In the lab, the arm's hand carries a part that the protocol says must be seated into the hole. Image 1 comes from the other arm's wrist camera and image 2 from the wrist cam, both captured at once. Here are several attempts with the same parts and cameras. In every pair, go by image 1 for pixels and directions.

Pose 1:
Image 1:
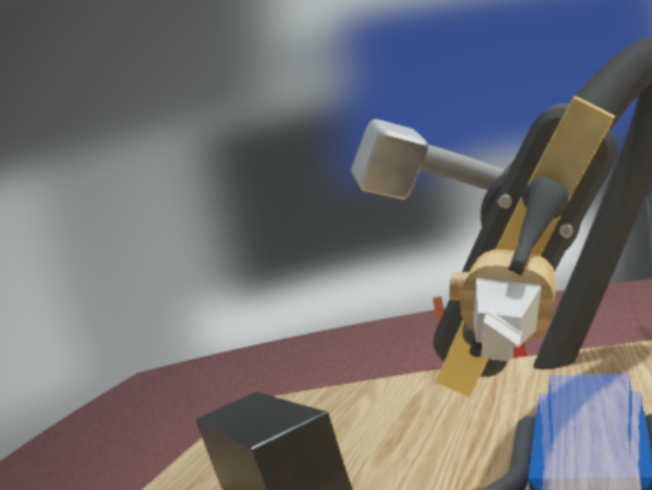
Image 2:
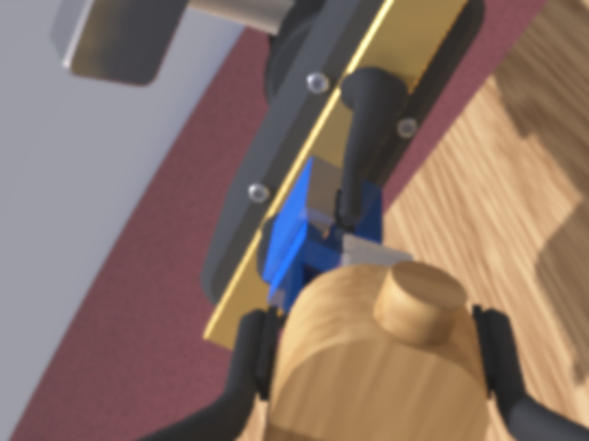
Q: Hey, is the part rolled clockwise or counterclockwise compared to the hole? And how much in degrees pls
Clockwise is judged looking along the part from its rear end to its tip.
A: counterclockwise, 10°
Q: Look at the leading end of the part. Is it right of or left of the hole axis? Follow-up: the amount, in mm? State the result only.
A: left, 24.3 mm
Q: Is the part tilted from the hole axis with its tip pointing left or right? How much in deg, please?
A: 0°

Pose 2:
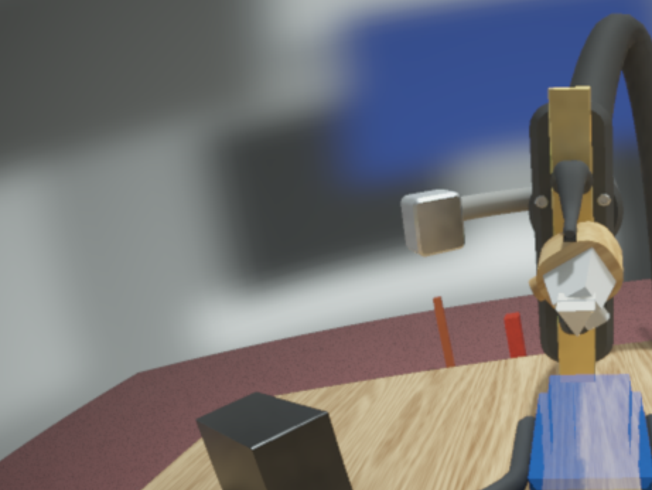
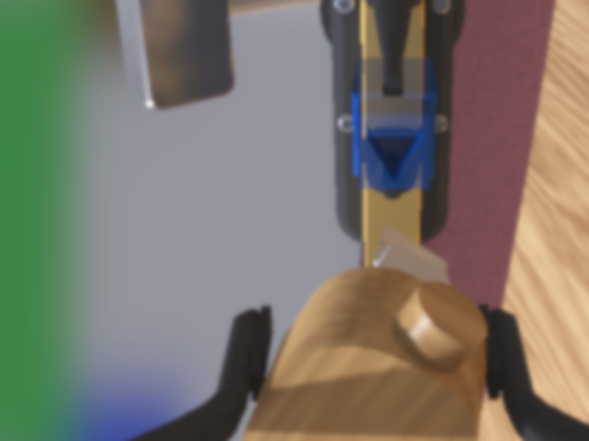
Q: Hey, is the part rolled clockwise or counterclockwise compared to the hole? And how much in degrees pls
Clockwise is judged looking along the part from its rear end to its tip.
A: clockwise, 31°
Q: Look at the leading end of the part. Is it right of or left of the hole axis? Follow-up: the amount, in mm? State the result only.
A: left, 3.6 mm
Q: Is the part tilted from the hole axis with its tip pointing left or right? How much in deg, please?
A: left, 2°

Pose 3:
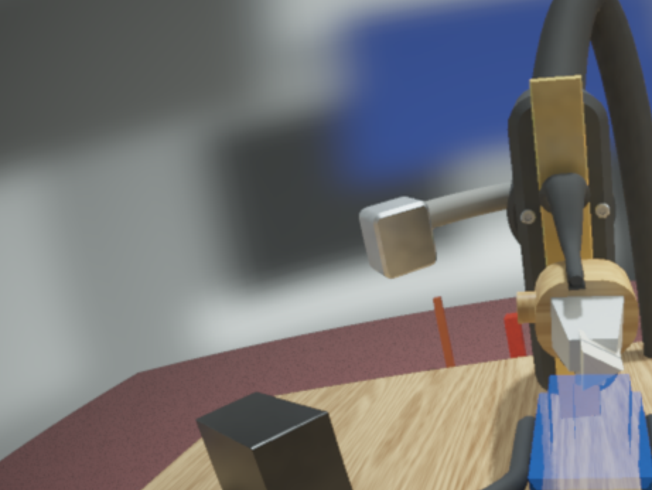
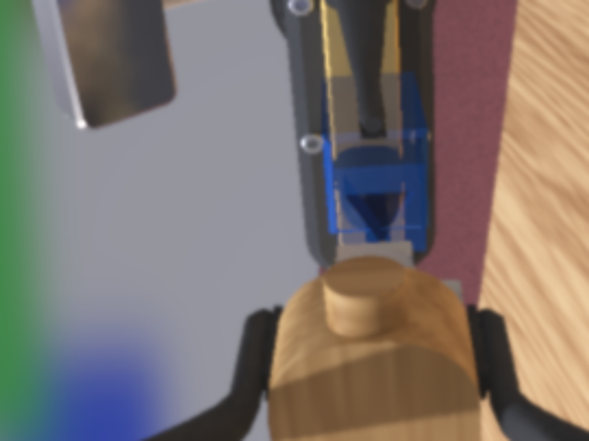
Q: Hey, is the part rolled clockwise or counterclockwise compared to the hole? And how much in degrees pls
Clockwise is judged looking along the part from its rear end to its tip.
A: counterclockwise, 1°
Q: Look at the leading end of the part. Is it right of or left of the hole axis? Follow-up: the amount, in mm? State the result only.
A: right, 1.6 mm
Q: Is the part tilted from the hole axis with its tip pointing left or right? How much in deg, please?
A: right, 4°

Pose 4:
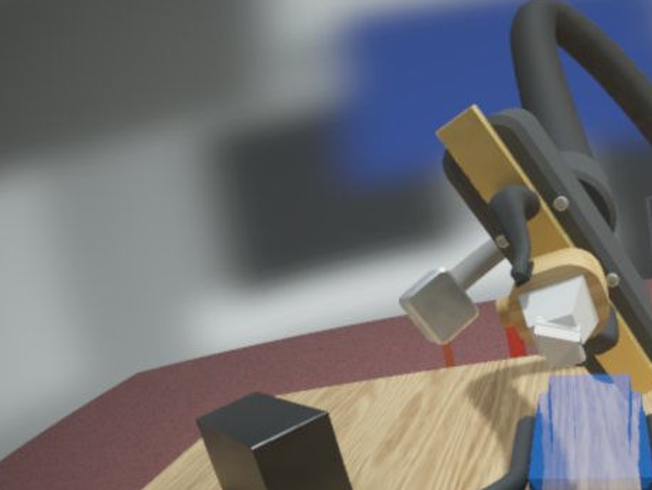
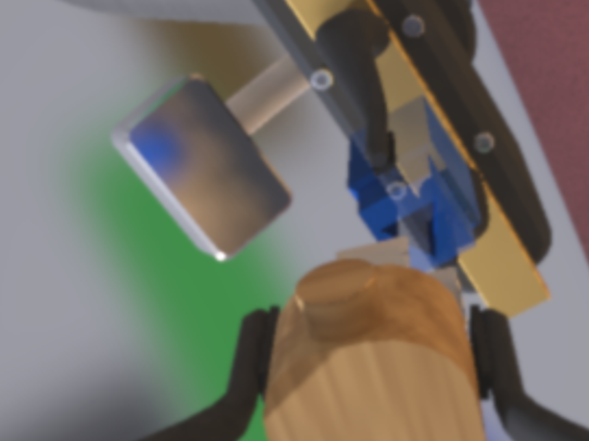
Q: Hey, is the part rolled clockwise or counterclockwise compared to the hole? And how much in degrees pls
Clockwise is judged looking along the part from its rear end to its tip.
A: clockwise, 17°
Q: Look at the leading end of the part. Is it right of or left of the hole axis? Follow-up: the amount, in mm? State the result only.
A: left, 8.6 mm
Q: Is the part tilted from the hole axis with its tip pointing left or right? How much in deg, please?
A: 0°

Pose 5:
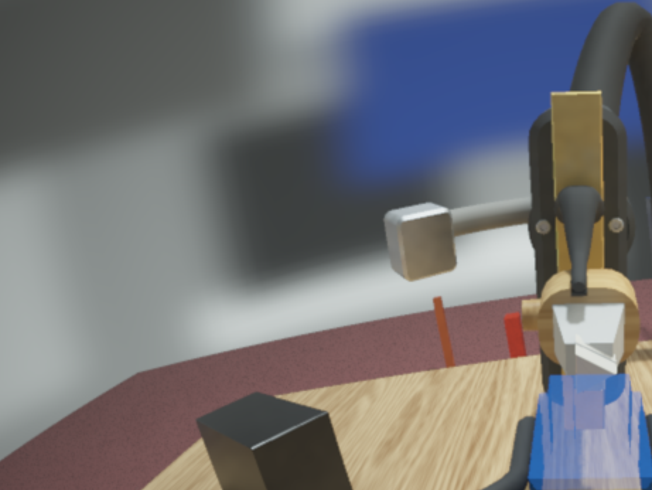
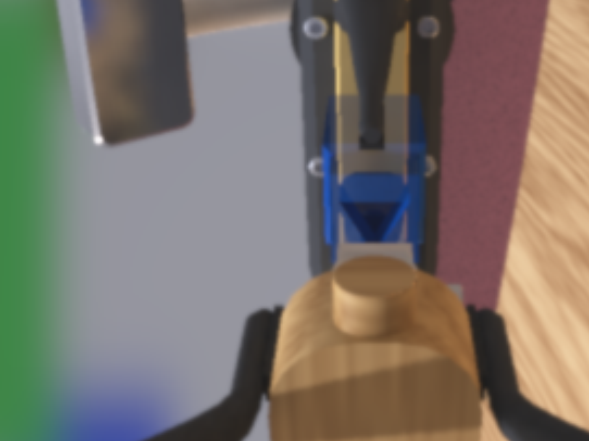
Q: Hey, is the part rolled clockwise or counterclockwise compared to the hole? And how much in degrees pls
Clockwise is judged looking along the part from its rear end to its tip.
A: 0°
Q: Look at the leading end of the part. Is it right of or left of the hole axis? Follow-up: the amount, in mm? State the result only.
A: 0.0 mm
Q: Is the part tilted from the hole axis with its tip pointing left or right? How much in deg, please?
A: 0°

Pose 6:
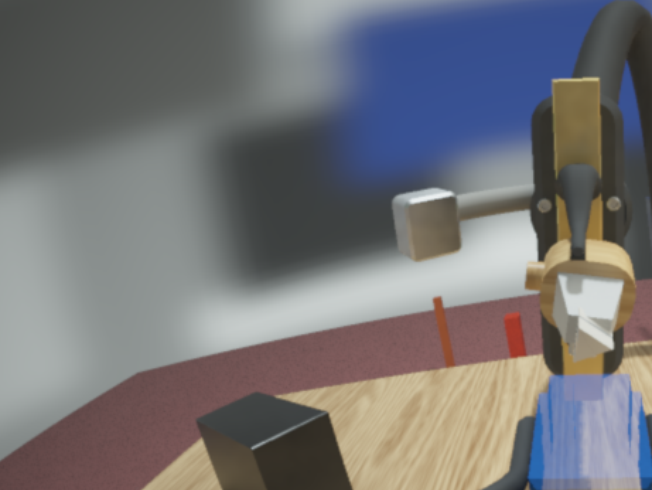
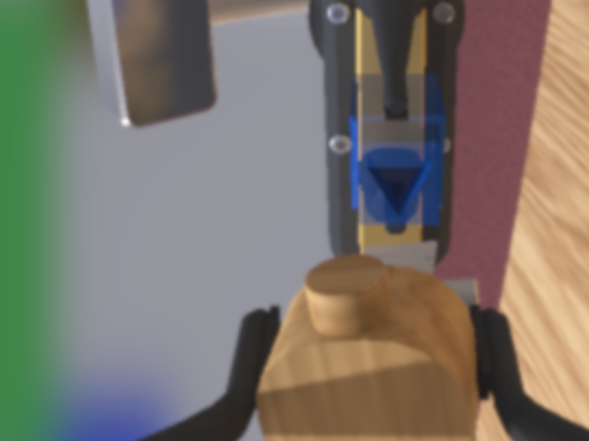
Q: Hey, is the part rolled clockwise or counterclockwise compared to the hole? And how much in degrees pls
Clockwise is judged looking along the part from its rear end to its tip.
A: counterclockwise, 9°
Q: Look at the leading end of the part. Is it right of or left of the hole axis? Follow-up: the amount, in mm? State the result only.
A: left, 0.1 mm
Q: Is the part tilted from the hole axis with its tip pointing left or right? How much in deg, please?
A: 0°
